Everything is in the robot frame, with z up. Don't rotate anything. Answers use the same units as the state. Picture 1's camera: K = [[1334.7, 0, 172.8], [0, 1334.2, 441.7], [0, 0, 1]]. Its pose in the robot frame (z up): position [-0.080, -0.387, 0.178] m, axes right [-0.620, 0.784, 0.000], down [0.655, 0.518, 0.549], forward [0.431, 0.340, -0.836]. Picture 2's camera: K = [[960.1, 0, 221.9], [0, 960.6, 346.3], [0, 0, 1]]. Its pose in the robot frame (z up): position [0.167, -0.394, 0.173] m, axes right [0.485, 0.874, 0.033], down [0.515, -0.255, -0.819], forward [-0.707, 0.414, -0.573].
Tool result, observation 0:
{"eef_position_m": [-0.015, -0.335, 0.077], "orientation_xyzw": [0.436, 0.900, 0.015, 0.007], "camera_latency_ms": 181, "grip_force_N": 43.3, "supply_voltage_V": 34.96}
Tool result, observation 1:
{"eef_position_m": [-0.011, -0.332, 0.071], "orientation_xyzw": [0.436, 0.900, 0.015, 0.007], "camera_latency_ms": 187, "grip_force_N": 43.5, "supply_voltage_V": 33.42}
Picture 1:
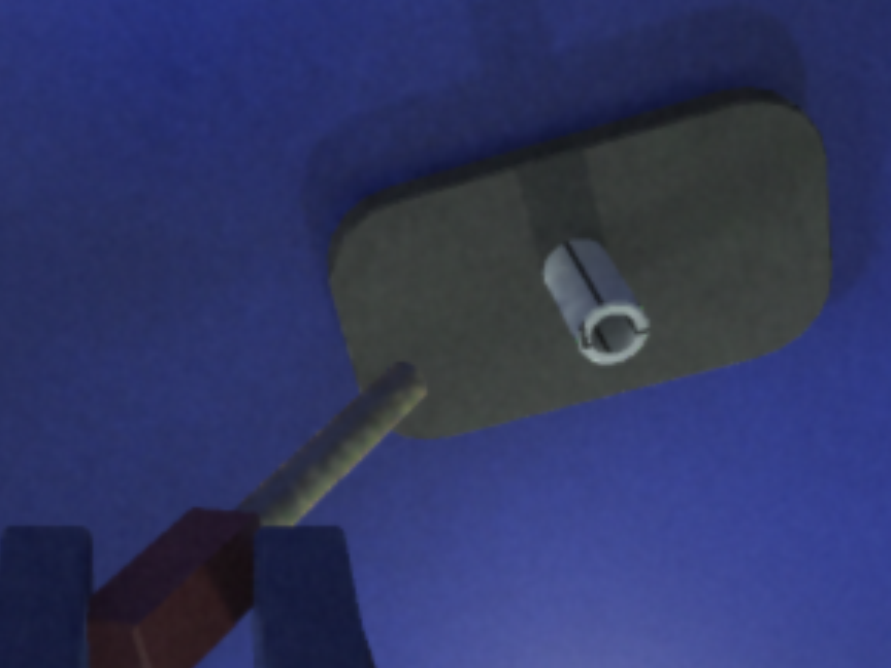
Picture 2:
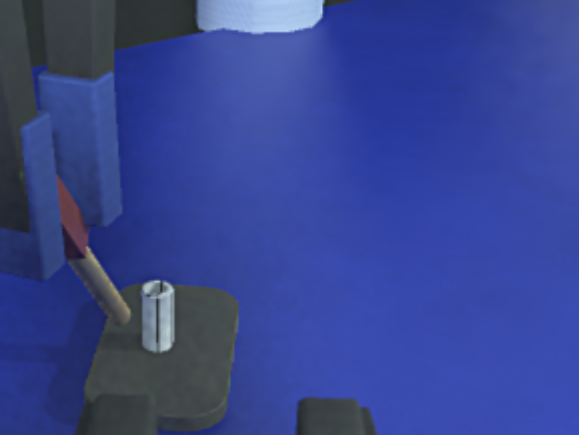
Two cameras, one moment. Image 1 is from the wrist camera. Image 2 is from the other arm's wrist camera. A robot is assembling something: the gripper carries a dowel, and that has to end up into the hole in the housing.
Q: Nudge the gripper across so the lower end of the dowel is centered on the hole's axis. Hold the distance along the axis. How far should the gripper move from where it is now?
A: [-0.019, 0.020, 0.000]
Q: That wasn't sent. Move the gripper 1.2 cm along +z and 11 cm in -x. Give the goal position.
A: [-0.121, -0.332, 0.083]
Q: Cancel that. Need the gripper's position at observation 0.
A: [-0.015, -0.335, 0.077]
